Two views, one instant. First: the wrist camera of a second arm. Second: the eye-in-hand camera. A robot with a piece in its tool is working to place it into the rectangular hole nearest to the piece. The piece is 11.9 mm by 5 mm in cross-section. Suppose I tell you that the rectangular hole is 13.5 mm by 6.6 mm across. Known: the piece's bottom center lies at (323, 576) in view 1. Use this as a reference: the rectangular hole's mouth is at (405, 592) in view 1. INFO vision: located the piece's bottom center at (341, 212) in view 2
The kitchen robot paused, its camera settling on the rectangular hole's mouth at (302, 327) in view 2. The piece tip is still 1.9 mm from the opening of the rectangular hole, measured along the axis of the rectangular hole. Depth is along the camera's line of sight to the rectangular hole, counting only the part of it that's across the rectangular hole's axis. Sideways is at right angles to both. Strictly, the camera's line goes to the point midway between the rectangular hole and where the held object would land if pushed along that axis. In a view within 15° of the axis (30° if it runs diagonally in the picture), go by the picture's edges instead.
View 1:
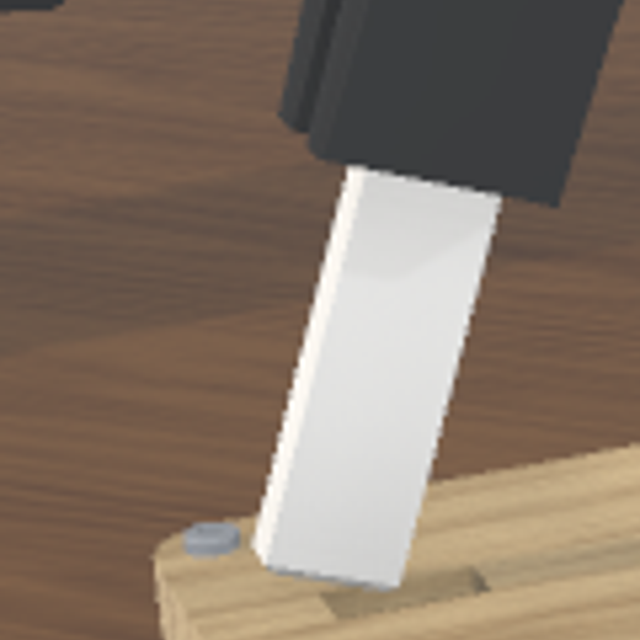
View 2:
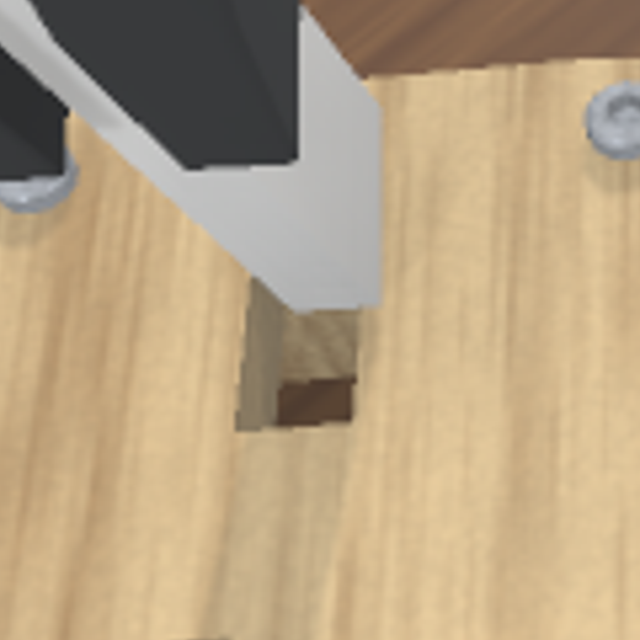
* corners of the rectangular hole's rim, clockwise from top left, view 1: (318, 593), (471, 564), (493, 590), (338, 620)
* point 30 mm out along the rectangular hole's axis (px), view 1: (374, 255)
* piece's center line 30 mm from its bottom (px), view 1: (410, 238)
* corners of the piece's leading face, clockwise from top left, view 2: (313, 129), (369, 126), (370, 296), (312, 300)
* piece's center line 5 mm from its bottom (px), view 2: (317, 186)
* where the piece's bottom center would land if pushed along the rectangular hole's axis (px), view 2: (350, 232)
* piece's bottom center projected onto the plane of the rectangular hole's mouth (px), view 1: (325, 597)

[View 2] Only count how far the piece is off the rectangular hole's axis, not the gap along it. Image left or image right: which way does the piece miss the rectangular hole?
Image right

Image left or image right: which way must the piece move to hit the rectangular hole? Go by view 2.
Image left

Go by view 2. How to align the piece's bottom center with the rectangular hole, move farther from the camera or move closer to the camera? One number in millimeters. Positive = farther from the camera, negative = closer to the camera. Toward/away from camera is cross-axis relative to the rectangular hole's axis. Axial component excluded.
-5.0

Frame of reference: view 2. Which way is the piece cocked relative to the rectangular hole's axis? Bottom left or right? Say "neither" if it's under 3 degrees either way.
right

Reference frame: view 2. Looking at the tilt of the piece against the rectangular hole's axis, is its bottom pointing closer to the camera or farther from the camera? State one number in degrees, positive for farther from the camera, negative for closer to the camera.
19

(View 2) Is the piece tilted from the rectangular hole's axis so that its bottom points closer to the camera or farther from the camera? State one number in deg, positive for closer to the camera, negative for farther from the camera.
-19

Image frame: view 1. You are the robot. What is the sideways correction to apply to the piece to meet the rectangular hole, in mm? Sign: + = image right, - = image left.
+6.8 mm

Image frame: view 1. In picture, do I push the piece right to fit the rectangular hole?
Yes

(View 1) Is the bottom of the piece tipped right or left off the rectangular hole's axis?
left

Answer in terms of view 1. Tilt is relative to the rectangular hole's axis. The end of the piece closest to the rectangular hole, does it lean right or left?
It leans left.
